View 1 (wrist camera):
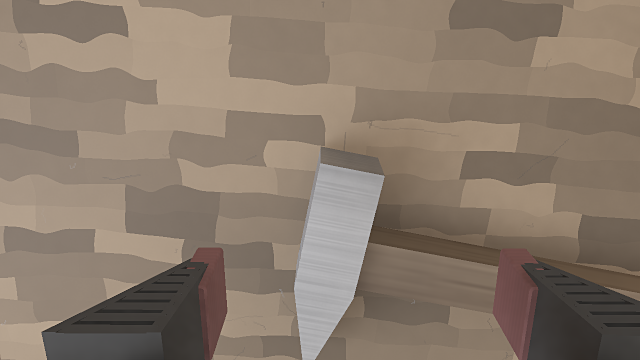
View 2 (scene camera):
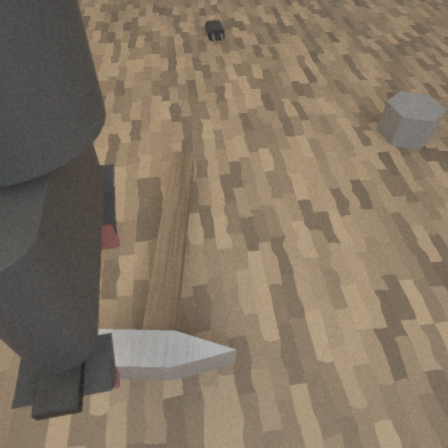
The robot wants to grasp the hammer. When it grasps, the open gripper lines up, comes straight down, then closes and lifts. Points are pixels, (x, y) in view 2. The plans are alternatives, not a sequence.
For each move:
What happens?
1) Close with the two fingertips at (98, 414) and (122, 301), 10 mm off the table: It's held firmly, and lifts cleanly.
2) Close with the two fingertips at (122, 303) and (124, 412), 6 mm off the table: It's held firmly, and lifts cleanly.
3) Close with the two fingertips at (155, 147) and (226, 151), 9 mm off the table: The fingers miss it, and close on air.
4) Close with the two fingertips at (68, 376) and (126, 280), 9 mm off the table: It slips out as the fingers close.
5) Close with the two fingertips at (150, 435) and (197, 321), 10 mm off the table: It's held firmly, and lifts cleanly.
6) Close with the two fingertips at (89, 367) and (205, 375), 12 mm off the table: A finger hits the hammer on the way in.
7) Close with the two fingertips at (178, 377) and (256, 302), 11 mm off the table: A finger hits the hammer on the way in.
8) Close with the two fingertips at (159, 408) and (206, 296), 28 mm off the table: The fingers miss it, and close on air.
